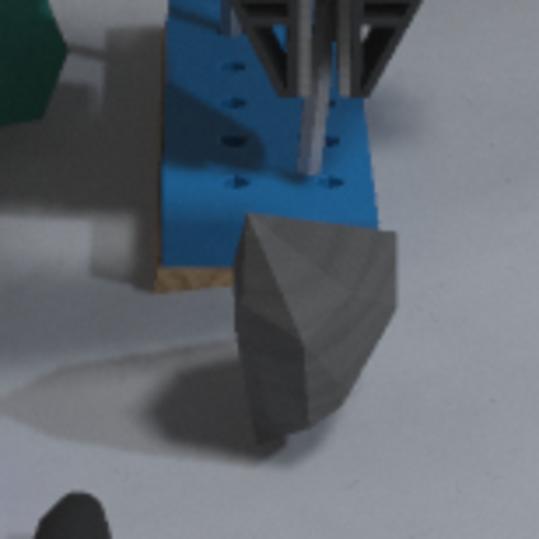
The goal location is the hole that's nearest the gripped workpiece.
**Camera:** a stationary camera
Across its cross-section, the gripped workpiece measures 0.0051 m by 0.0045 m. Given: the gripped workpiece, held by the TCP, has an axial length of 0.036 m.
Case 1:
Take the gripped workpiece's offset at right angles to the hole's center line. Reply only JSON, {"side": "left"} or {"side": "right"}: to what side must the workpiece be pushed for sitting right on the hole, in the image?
{"side": "right"}
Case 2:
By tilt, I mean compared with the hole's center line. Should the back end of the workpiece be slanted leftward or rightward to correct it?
It should be slanted leftward.
